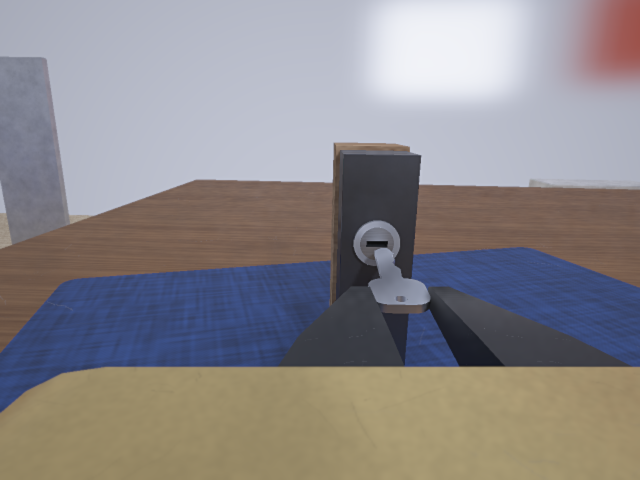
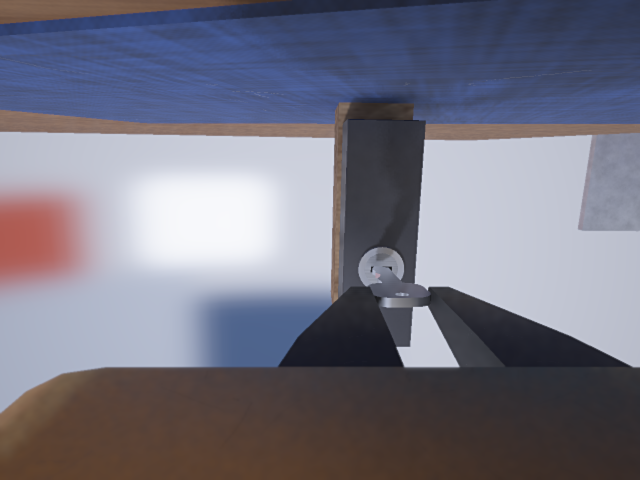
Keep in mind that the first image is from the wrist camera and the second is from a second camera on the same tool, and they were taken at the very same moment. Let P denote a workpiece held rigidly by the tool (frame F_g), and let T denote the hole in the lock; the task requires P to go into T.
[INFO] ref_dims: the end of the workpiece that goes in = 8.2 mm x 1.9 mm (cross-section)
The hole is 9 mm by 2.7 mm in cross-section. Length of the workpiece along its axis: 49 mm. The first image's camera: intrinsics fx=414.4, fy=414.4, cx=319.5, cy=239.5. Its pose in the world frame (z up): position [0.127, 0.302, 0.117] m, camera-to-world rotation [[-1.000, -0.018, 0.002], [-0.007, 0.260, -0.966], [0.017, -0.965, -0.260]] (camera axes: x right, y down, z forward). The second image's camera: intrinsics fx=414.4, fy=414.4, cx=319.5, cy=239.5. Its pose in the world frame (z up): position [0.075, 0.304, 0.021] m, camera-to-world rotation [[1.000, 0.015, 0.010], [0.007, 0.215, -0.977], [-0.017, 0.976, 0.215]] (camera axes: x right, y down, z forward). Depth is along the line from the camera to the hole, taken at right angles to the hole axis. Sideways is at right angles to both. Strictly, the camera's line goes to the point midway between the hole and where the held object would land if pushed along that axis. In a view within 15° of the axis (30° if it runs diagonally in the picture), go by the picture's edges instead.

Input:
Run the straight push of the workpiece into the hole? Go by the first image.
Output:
Not yet. Tilt the workpiece's tail end 3° to the right and 3° toward the viewer, pivoting on its leading end. Shift the workpiece 1 mm to the left and 2 mm toward the viewer. Then push it straight in.
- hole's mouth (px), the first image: (377, 244)
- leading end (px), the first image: (383, 250)
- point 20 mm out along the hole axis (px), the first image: (383, 258)
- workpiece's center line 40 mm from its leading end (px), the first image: (398, 295)
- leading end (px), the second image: (377, 268)
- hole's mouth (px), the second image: (381, 269)
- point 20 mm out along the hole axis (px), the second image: (389, 284)
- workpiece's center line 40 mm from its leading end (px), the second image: (398, 294)
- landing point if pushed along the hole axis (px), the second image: (375, 265)
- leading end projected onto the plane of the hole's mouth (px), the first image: (382, 247)
